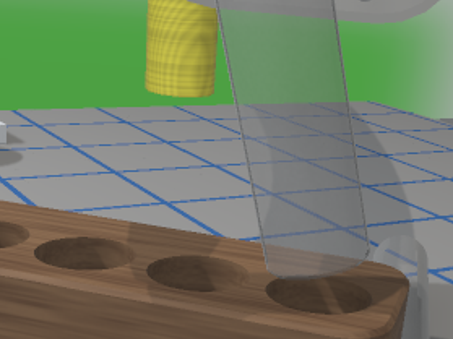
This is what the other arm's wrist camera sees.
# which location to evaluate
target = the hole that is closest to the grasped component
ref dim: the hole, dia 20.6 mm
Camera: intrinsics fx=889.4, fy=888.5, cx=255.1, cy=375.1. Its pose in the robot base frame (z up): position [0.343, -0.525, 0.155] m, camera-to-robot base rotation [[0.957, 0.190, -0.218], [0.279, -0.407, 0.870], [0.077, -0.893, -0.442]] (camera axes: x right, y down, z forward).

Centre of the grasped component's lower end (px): (318, 263)
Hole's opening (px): (318, 293)
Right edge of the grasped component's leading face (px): (365, 256)
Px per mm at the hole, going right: 5.2
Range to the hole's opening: 17.1 cm
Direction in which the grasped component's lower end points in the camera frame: [0.19, 0.90, 0.40]
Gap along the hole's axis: 5.8 mm
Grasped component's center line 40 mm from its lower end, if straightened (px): (344, 39)
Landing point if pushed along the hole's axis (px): (315, 291)
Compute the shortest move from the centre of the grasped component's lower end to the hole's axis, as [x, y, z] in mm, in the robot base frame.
[0.8, -0.6, 0.0]
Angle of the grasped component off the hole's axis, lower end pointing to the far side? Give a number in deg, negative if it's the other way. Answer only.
-1
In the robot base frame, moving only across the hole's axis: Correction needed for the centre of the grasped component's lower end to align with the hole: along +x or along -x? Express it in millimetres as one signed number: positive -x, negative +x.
-0.8
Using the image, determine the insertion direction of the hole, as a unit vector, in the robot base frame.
[0.00, 0.00, -1.00]
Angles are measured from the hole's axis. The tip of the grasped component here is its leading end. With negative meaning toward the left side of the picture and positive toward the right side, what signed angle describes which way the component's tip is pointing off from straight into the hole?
+15°
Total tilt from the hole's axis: 15°
